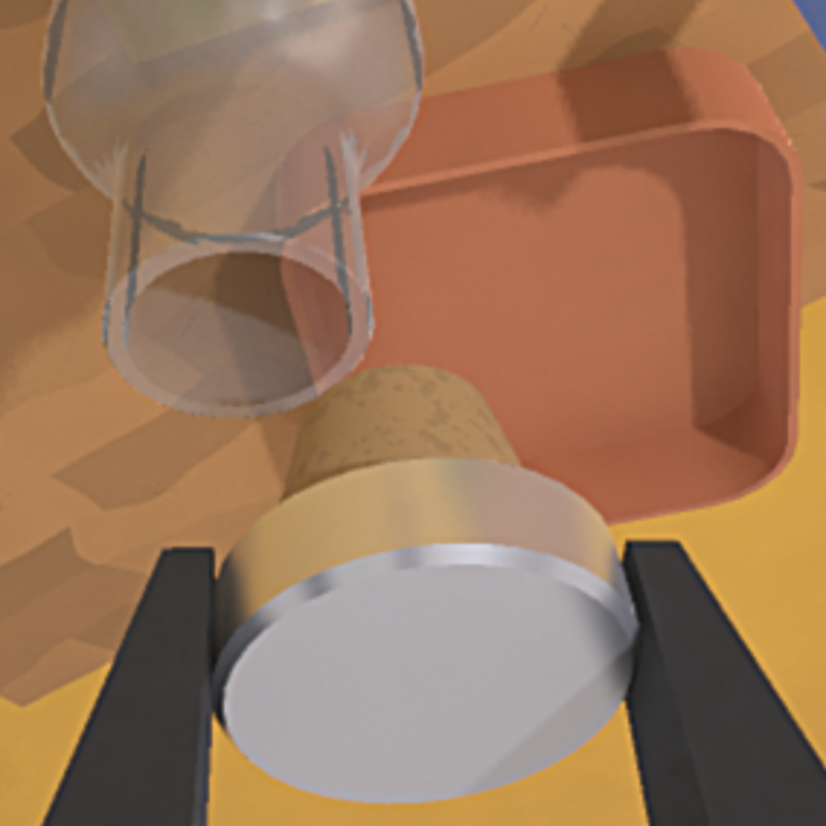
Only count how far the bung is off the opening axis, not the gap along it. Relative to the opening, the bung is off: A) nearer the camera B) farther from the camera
A
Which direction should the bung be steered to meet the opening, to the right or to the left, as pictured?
It should be steered to the left.
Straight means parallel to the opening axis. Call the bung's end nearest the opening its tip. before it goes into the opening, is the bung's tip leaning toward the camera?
no
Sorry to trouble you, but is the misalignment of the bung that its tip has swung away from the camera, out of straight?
Yes
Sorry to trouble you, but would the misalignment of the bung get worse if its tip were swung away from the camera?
Yes
